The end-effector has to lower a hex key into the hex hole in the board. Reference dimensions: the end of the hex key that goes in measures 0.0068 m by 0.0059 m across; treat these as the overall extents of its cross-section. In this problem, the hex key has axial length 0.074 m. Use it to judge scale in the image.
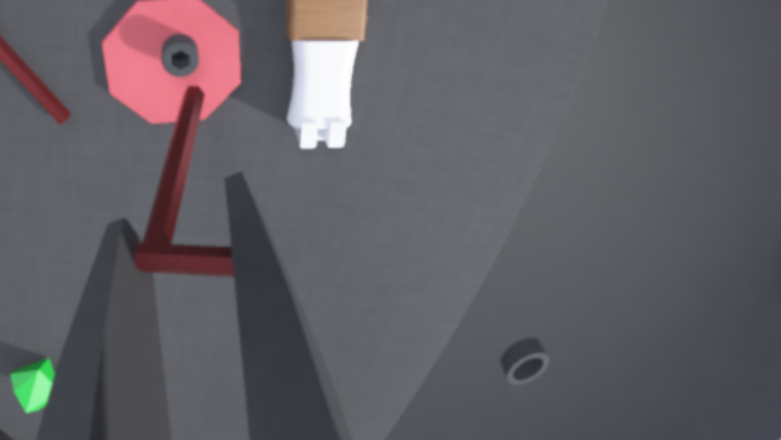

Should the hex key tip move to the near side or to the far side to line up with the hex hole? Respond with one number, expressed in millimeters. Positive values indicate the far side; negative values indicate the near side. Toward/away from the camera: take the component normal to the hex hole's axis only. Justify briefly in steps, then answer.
Tip at [194, 93], hex hole at [180, 60]
Gap along the axis ≈ 20.0 mm
Pushed straight in, it lands at [191, 68]
Its miss has a component of 9.0 px to the far side
Scale that way ≈ 2.73 px/mm
Offset = 9.0 / 2.73 = 3.3 mm
So: -3.3
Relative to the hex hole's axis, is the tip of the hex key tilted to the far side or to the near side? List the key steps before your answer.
Tip at [194, 93]
50 mm back along its center line: [168, 196]
If it were straight, that would be at [203, 183]
The difference has a component of 12.9 px to the far side
At about 3.44 px/mm, that's 12.9 / 3.44 = 3.8 mm
Its back end leans asin(3.8 / 50) = 4° that way, so its tip points to the near side
So: Near side
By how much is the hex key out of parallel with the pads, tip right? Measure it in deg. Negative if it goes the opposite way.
11
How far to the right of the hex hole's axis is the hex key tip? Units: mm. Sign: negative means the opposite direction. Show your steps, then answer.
Tip at [194, 93], hex hole at [180, 60]
Gap along the axis ≈ 20.0 mm
Pushed straight in, it lands at [191, 68]
Its miss has a component of 10.4 px right
Scale that way ≈ 2.99 px/mm
Offset = 10.4 / 2.99 = 3.5 mm
So: 3.5
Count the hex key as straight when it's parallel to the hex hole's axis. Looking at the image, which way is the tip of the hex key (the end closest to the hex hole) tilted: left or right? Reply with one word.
right
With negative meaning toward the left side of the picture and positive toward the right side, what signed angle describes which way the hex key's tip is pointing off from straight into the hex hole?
+10°
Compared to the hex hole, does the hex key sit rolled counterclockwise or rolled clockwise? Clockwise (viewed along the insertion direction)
Clockwise
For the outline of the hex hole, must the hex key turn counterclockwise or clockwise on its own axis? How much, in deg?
22° counterclockwise
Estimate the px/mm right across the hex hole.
3.0
